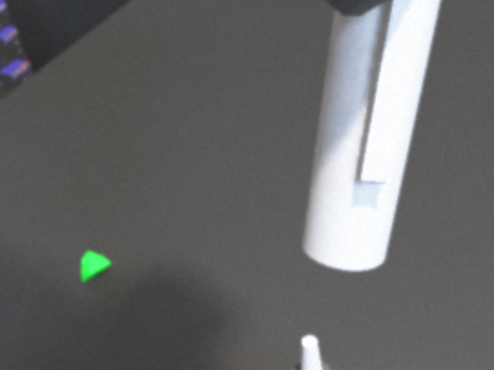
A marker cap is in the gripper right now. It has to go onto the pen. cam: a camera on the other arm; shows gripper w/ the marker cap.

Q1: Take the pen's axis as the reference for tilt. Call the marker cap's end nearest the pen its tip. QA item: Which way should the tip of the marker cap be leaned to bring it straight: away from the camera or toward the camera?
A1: The tip should be leaned 17° away from the camera.
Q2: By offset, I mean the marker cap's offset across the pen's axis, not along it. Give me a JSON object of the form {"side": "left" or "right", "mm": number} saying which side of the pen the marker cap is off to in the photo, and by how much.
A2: {"side": "right", "mm": 4.5}
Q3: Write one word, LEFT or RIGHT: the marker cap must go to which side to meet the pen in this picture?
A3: LEFT
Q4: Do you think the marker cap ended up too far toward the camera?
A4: No
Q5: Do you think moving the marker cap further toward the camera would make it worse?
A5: No
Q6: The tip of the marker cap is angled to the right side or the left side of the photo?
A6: It is angled to the left side.
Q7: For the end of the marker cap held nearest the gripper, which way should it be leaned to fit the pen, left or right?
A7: left
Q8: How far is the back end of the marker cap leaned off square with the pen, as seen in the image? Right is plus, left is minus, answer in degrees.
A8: 10°
